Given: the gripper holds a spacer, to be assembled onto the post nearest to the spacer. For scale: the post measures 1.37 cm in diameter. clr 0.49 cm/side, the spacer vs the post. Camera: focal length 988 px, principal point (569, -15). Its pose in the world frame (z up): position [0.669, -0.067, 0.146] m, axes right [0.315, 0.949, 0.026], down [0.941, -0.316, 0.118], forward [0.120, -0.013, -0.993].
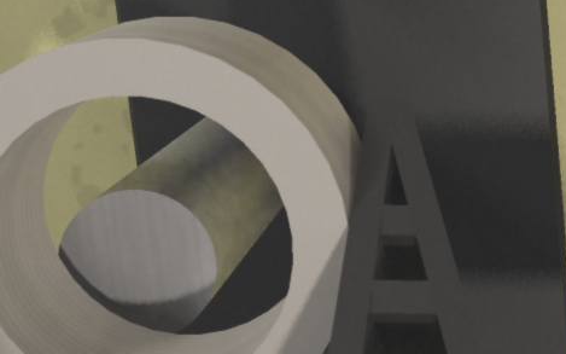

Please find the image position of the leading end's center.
(184, 202)
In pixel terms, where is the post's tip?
(137, 265)
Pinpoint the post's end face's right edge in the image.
(216, 265)
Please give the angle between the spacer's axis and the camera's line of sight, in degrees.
27.5°
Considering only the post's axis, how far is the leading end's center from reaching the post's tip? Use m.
0.0020 m
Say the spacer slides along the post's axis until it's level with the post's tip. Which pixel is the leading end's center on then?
(192, 195)
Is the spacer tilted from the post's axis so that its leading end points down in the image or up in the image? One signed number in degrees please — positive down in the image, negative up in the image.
-0.6
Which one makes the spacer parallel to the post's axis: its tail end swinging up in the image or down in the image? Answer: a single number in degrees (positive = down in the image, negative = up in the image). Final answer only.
-0.6
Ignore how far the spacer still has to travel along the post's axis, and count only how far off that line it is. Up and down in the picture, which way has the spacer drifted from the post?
Up
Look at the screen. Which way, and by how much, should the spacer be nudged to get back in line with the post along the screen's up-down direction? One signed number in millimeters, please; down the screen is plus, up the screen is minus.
+6.3 mm
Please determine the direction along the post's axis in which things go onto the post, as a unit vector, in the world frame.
[0.00, 0.00, -1.00]
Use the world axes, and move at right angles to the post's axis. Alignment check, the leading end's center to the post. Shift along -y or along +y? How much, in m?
-y, 0.0068 m
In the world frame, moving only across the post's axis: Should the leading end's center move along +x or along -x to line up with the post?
+x
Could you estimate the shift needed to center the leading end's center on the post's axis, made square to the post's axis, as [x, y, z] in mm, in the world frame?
[4.4, -6.8, 0.0]
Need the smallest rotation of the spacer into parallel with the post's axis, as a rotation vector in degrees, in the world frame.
[0, 0, 0]
